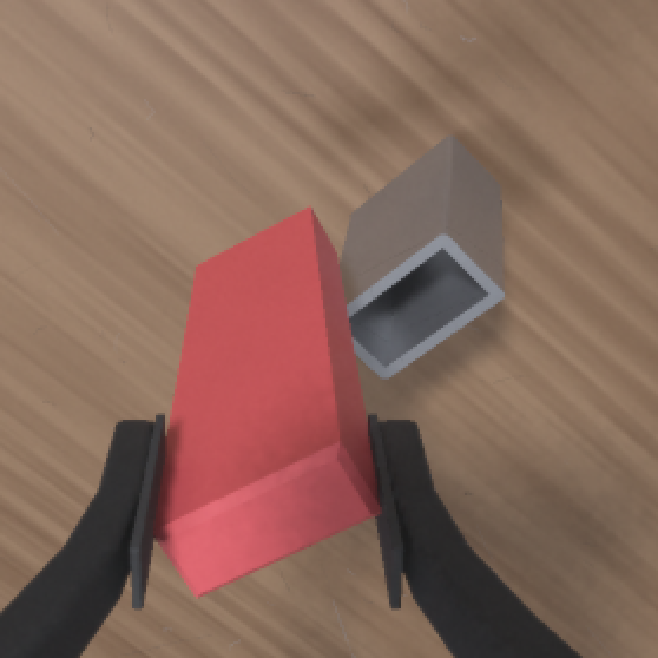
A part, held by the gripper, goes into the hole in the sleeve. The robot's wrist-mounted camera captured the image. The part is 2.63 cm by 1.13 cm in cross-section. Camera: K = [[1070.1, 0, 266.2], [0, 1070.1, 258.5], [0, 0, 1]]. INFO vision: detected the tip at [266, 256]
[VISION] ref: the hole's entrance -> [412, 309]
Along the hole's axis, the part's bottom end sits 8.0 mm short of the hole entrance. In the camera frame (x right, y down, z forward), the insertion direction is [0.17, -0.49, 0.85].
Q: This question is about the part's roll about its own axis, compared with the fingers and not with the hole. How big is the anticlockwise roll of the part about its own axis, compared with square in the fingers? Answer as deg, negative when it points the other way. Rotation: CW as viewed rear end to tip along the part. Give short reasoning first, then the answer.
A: Across its tip, its midline runs from [215, 283] to [318, 230]
Square in the fingers, that would run from [207, 256] to [325, 256]
So it's rolled about 29° anticlockwise
So: 29
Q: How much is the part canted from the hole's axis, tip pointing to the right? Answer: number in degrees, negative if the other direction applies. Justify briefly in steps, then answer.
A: Tip at [266, 256]
50 mm back along its center line: [266, 365]
If it were straight, that would be at [213, 405]
The difference has a component of 44.4 px to the right
At about 6.15 px/mm, that's 44.4 / 6.15 = 7.2 mm
Its rear end leans asin(7.2 / 50) = 8° that way, so its tip points to the left
So: -8
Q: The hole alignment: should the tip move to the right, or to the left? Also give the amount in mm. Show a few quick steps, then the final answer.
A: Tip at [266, 256], hole at [412, 309]
Gap along the axis ≈ 8.0 mm
Pushed straight in, it lands at [273, 238]
Its miss has a component of 152.0 px to the left
Scale that way ≈ 4.74 px/mm
Offset = 152.0 / 4.74 = 32.1 mm
So: 32.1 mm right
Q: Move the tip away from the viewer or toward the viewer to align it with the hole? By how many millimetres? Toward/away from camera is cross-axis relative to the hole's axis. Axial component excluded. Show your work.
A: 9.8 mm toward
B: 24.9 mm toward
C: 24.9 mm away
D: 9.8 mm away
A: Tip at [266, 256], hole at [412, 309]
Gap along the axis ≈ 8.0 mm
Pushed straight in, it lands at [273, 238]
Its miss has a component of 39.5 px toward the viewer
Scale that way ≈ 4.05 px/mm
Offset = 39.5 / 4.05 = 9.8 mm
So: D
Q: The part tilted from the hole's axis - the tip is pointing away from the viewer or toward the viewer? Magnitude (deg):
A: 11 deg away
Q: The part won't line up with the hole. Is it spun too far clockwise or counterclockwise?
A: It's spun 16° too far clockwise.
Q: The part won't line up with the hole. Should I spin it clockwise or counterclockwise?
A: Spin it 16° counterclockwise.
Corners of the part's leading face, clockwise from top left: [204, 265], [307, 211], [328, 248], [226, 300]
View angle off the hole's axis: 32 deg
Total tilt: 14 deg
